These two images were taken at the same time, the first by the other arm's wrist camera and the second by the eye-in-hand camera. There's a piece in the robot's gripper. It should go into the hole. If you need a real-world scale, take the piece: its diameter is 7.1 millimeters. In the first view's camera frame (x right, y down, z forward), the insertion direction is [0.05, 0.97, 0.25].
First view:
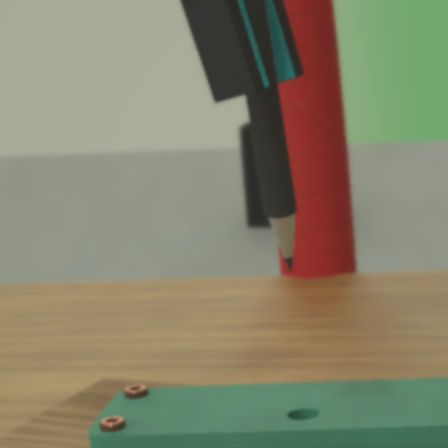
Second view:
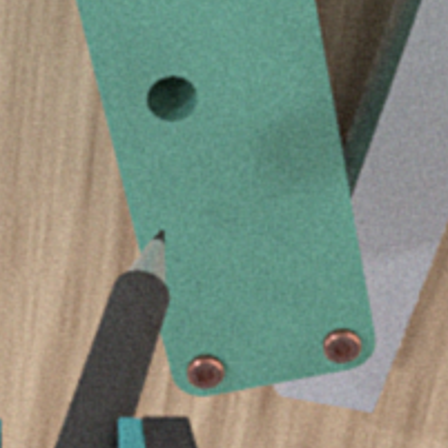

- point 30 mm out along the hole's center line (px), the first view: (293, 289)
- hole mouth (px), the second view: (172, 98)
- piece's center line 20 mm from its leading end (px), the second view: (132, 320)
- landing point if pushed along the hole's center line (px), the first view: (301, 419)
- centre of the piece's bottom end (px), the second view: (161, 231)

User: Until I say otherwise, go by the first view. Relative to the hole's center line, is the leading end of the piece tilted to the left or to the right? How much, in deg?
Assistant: 4 deg right
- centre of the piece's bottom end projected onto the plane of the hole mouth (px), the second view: (148, 104)

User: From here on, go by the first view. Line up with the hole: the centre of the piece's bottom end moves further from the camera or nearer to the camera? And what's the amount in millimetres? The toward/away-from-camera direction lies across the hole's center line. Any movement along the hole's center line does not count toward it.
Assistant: 3.5 mm further
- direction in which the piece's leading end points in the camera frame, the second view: [0.23, -0.47, 0.86]
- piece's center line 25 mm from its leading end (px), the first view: (273, 167)
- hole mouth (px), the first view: (303, 414)
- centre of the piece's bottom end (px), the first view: (290, 270)
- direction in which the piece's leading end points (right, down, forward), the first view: [0.09, 0.88, 0.46]
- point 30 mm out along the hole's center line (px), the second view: (185, 203)

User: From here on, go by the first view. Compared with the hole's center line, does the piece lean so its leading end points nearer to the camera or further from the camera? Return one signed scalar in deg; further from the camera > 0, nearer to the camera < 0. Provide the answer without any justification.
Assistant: 12

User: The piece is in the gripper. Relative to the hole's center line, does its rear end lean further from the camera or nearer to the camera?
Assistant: nearer
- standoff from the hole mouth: 35.4 mm
